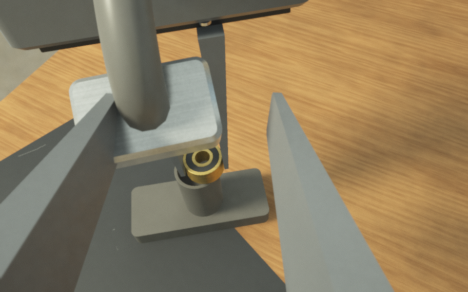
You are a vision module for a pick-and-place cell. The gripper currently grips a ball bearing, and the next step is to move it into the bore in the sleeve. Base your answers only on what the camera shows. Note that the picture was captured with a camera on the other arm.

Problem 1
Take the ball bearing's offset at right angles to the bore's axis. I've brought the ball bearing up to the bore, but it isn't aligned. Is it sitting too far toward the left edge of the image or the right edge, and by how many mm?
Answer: The right edge, 6.2 mm
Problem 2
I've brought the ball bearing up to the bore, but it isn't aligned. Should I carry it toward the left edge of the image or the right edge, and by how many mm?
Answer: The left edge, 6.2 mm
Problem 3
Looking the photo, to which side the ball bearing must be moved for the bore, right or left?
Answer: Left
